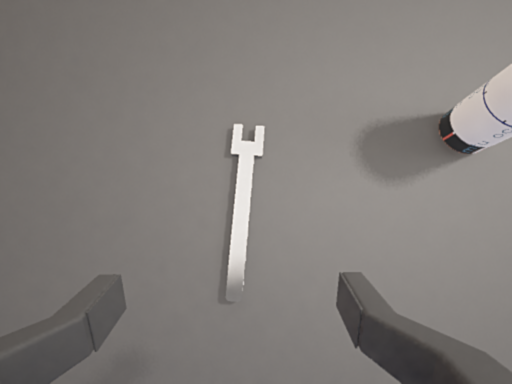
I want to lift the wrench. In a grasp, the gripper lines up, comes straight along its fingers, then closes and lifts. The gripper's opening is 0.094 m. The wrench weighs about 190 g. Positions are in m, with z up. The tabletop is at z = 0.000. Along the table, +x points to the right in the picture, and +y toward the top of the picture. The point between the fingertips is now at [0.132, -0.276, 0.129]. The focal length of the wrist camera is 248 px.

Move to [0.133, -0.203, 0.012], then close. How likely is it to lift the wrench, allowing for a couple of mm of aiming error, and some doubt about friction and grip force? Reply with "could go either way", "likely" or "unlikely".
could go either way

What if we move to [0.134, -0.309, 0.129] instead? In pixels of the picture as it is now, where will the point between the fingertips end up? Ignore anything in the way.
[234, 378]

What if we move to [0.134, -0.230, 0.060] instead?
[243, 213]
